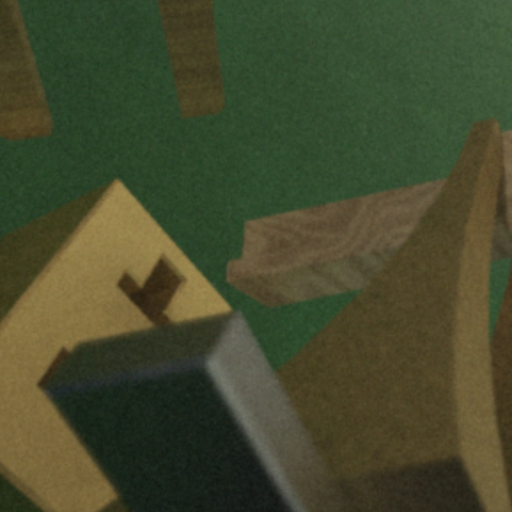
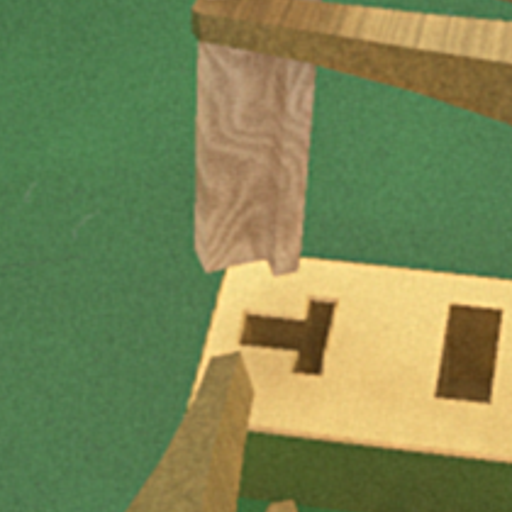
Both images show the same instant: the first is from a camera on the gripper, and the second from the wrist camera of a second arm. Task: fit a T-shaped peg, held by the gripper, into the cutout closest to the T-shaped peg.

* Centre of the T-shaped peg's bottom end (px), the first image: (249,261)
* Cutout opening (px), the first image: (161,290)
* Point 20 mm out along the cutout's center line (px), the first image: (252,244)
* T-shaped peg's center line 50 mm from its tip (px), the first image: (496,208)
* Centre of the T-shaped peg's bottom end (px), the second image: (242,253)
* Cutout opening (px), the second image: (284,331)
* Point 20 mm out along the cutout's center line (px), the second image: (272,259)
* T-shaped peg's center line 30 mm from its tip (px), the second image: (249,102)
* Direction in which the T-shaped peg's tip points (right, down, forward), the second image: [-0.14, 0.69, 0.71]
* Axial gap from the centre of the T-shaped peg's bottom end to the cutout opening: 13.2 mm
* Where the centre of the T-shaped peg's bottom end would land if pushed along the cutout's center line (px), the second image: (252,300)
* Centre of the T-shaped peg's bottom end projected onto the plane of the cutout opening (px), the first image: (191,289)
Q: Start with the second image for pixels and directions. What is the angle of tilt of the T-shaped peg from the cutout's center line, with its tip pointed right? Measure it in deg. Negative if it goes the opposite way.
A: -9.8
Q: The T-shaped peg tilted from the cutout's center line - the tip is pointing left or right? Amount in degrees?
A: Left, 9.8°
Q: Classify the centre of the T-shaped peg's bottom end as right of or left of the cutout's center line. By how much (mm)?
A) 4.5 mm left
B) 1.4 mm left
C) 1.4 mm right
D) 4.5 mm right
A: A
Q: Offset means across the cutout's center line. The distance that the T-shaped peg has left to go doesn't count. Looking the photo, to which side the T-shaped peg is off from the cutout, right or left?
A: Left
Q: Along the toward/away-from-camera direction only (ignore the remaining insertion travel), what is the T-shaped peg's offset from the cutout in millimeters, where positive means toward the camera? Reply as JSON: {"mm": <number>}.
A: {"mm": -7.5}
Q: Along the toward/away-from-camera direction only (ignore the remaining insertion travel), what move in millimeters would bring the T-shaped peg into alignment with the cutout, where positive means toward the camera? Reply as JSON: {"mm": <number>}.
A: {"mm": 7.5}
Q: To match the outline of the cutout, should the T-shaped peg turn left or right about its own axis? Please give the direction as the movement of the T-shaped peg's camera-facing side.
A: Left
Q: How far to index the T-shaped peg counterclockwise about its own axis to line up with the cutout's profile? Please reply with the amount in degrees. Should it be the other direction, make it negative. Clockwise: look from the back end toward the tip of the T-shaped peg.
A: -31.2
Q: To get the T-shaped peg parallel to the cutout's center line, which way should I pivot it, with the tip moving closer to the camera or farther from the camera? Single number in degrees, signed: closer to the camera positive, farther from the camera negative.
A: -9.3
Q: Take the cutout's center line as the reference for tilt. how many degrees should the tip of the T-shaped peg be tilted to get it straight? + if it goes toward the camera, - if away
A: -9.3°
